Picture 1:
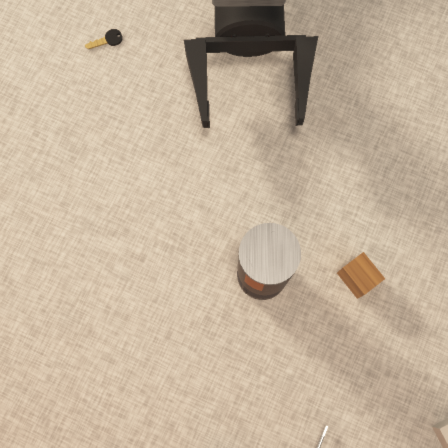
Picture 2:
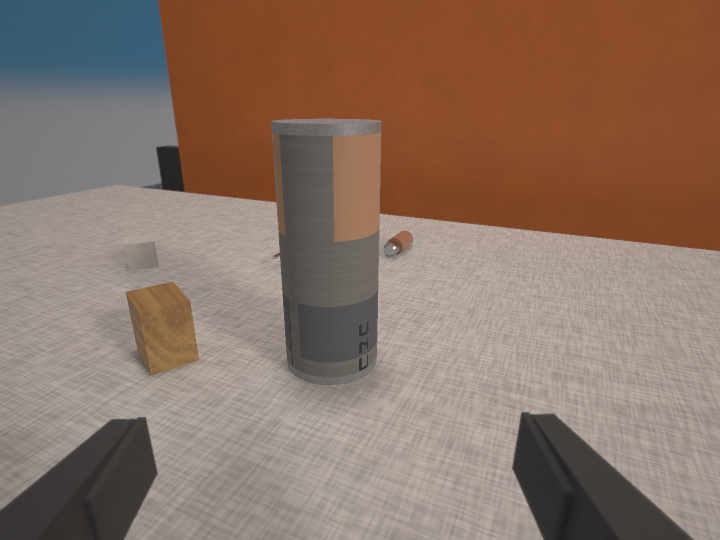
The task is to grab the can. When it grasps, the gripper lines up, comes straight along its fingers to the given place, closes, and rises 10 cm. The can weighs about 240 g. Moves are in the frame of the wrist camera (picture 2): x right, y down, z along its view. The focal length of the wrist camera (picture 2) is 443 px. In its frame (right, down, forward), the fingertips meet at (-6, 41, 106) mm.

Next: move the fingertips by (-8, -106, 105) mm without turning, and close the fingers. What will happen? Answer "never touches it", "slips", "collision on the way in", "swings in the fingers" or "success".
success

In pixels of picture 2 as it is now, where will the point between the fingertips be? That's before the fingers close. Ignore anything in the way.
(330, 135)

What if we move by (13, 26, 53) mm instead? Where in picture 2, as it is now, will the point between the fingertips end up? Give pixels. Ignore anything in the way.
(379, 456)

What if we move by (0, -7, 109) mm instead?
(348, 340)
